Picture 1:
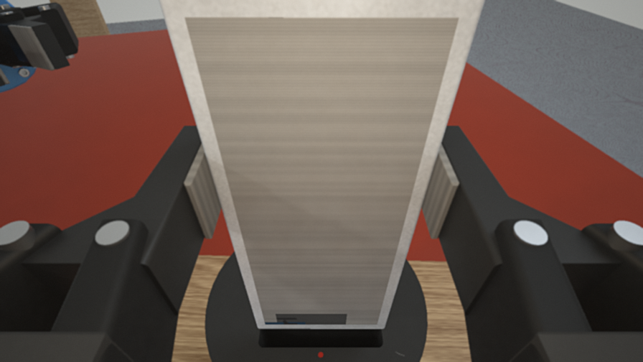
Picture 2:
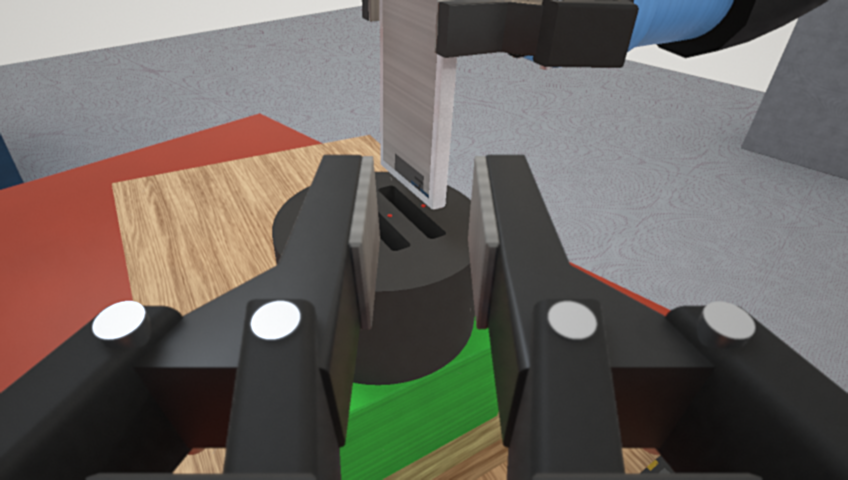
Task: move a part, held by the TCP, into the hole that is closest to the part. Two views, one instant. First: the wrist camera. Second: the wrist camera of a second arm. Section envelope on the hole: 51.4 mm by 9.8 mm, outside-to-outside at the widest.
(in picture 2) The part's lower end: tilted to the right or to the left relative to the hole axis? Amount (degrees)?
0 degrees
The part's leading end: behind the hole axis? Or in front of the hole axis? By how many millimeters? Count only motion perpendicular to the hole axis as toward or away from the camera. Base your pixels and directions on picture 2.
Behind, 0.1 mm
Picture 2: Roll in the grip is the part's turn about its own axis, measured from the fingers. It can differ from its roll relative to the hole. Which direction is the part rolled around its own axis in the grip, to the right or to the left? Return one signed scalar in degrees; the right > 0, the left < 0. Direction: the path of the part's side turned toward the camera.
0
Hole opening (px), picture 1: x=320, y=335
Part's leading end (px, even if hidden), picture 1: x=321, y=321
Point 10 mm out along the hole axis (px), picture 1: x=320, y=325
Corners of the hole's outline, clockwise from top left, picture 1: x=260, y=323, x=380, y=323, x=383, y=347, x=257, y=347
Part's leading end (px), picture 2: x=410, y=185
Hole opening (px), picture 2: x=410, y=210
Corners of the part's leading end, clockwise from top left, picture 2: x=382, y=166, x=391, y=164, x=442, y=207, x=433, y=210
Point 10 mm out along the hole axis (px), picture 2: x=410, y=192
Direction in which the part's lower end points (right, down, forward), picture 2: [-0.05, 0.81, 0.58]
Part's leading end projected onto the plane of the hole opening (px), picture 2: x=409, y=210
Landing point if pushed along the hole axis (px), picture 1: x=321, y=335
